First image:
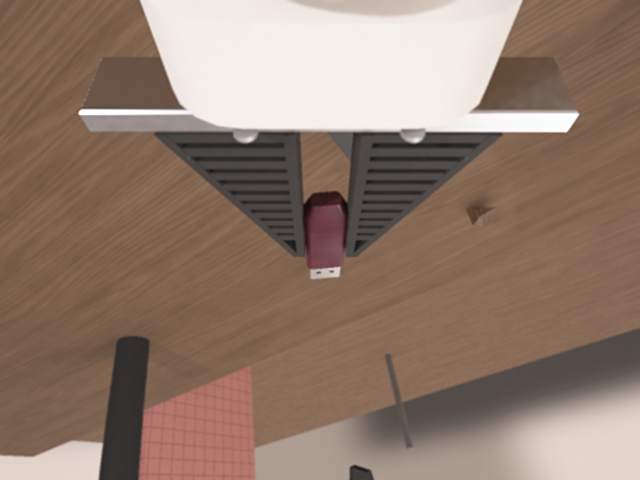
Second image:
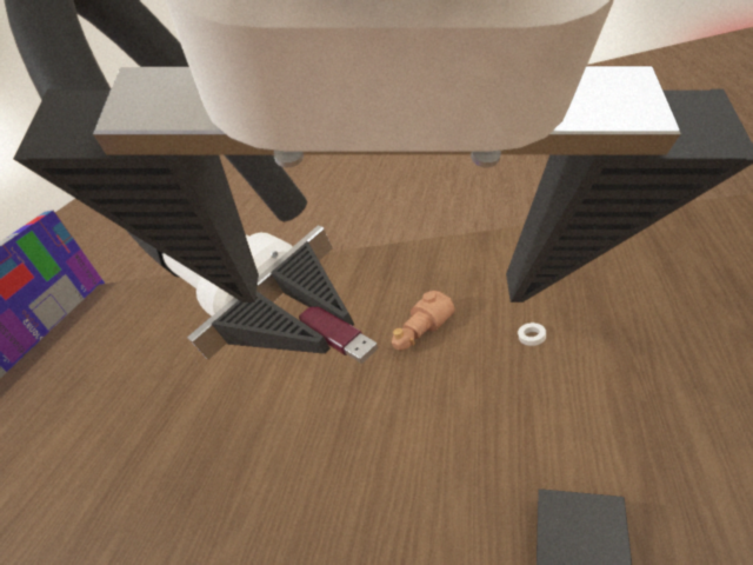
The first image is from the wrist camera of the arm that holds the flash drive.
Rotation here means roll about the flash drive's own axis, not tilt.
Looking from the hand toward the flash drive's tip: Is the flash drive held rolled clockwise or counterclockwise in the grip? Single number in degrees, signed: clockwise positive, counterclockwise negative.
-6
